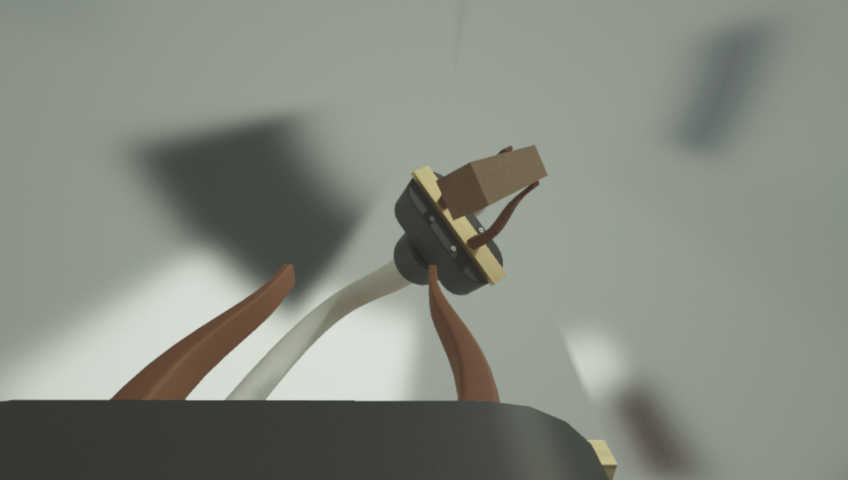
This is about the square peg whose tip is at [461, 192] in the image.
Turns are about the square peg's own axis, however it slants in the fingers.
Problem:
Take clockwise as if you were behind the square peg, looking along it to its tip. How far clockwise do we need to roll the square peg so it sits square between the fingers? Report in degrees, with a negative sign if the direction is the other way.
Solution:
14.2
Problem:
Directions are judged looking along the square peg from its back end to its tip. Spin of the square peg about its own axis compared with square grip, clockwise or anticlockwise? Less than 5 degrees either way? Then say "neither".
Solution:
Anticlockwise
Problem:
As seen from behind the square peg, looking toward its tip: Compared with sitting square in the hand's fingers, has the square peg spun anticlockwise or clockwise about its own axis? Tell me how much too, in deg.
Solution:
Anticlockwise, 14.2 degrees
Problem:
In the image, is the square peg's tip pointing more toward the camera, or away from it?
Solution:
Toward
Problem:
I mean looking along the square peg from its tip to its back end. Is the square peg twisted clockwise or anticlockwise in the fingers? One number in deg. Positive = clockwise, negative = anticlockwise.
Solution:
14.2
